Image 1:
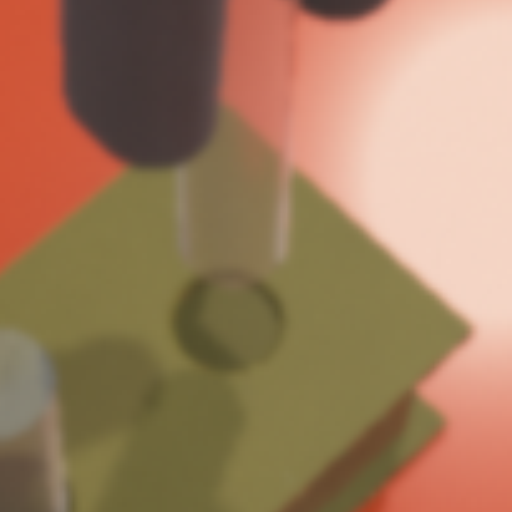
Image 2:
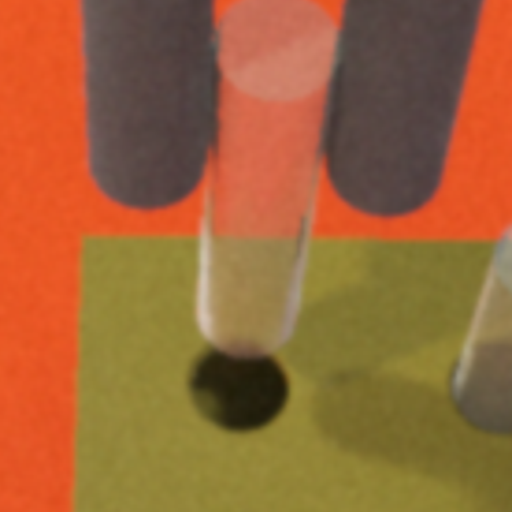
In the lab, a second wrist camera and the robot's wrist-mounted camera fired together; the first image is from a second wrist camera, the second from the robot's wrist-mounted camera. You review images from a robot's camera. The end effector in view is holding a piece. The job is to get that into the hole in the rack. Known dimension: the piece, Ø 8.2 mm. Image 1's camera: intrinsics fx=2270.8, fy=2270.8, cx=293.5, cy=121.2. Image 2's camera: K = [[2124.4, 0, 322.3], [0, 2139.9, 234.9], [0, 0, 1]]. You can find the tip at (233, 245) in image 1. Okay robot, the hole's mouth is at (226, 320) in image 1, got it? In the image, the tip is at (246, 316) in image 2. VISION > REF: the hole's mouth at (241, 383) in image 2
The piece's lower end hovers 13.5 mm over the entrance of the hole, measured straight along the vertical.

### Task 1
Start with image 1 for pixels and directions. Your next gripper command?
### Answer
It's lined up and straight, so guide it straight in.
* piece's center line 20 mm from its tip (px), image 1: (234, 107)
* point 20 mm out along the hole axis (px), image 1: (234, 205)
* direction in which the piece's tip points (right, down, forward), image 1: [-0.03, 0.52, 0.85]
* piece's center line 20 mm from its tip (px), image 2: (259, 208)
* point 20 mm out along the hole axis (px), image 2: (251, 281)
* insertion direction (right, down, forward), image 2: [-0.07, 0.47, 0.88]
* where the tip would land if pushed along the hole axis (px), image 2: (240, 382)
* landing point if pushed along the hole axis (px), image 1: (227, 320)
